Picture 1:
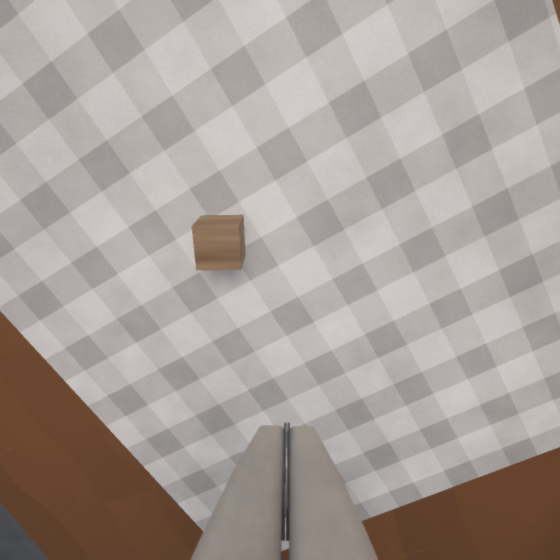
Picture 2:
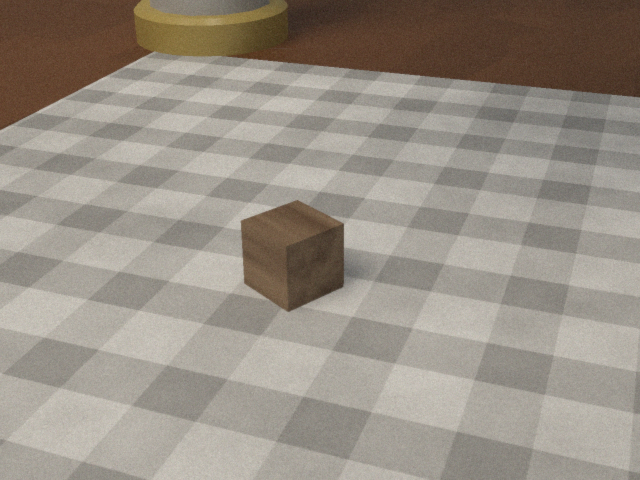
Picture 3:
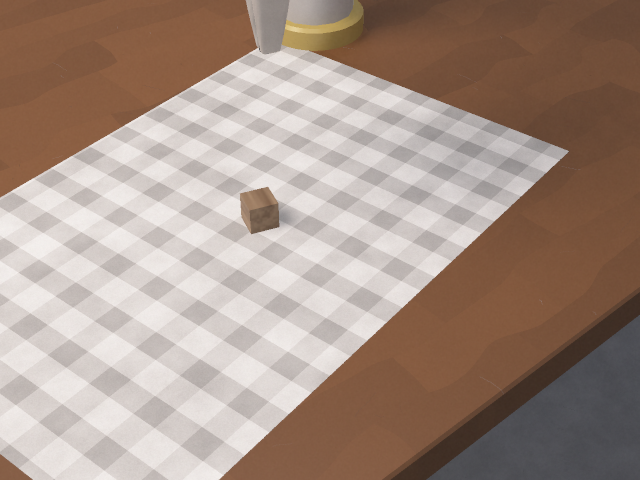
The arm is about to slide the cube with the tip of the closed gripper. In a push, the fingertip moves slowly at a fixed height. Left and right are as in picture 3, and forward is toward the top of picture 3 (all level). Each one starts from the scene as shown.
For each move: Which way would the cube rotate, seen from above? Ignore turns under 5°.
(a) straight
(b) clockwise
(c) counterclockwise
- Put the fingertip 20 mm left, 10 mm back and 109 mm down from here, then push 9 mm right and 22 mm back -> a
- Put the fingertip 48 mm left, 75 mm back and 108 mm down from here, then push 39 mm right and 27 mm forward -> c
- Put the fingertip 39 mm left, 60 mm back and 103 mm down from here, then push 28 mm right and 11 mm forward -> c
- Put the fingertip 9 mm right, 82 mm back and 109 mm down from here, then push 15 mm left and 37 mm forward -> a
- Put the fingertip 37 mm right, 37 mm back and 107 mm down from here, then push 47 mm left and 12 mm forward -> c
